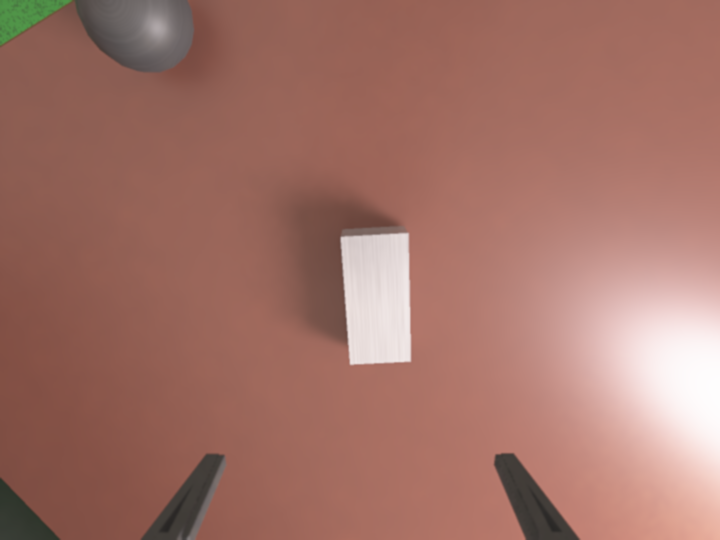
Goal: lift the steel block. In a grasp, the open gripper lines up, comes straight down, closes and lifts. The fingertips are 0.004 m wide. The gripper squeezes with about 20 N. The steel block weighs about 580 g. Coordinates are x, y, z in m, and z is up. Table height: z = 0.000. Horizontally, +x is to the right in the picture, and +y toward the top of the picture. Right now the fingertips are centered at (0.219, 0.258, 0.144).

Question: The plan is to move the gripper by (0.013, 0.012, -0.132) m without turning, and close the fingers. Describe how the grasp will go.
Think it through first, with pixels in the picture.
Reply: Open fingertips: (314, 282) and (447, 282)
Their height above the table: 0.013 m
Way in: clear.
The fingers overlap it by 0.009 m from their tips.
Width at the pads: 0.039 m
Once gripped, the pads press on it head-on.
Weight: about 580 g
Center of mass: (376, 295), 0.010 m horizontally from the middle of where it's gripped
The pads can hold that.
Answer: It's held firmly, and lifts cleanly.

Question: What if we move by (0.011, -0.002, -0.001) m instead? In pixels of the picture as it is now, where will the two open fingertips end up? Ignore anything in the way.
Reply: (261, 461) and (525, 460)

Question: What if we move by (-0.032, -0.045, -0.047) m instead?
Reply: (201, 457) and (381, 457)

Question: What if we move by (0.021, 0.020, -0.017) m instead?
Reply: (298, 372) and (545, 371)

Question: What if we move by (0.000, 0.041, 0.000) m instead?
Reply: (210, 342) and (509, 341)

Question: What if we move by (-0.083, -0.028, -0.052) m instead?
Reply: (90, 420) and (271, 420)

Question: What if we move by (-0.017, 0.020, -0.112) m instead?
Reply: (258, 281) and (403, 281)
